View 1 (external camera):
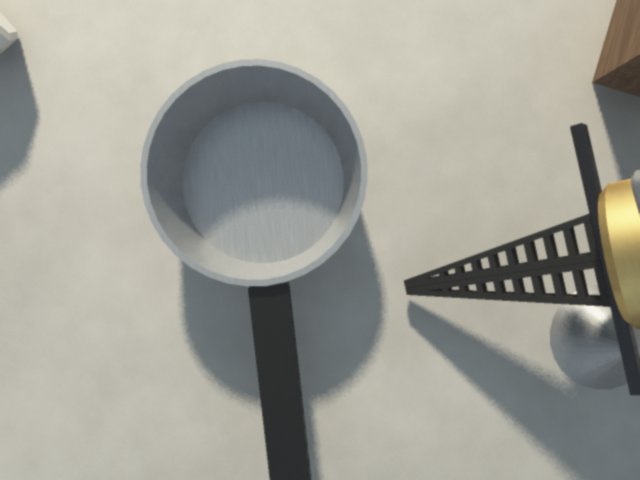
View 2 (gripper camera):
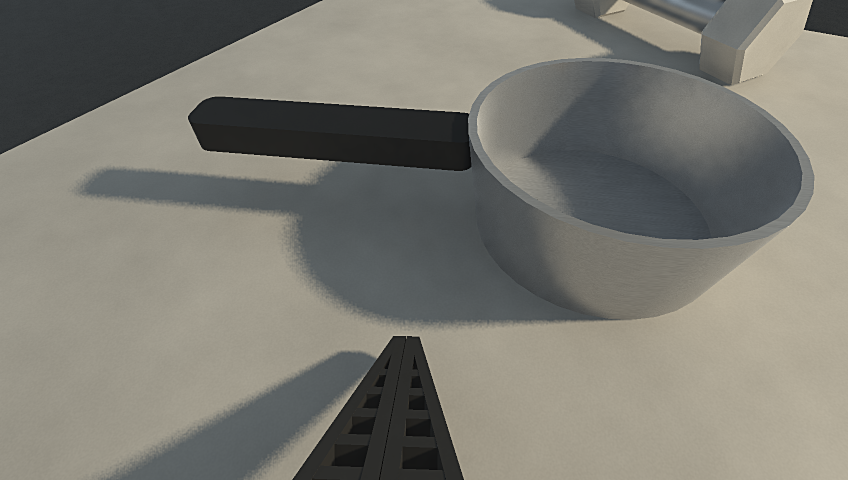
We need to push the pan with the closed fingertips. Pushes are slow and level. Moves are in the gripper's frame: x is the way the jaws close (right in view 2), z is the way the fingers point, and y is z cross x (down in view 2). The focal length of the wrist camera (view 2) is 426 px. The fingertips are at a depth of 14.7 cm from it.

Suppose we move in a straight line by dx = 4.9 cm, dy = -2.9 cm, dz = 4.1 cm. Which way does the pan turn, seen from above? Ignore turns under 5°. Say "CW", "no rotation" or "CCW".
no rotation

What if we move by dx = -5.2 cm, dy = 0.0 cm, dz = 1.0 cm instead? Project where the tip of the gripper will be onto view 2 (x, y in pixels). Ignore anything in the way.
[268, 326]
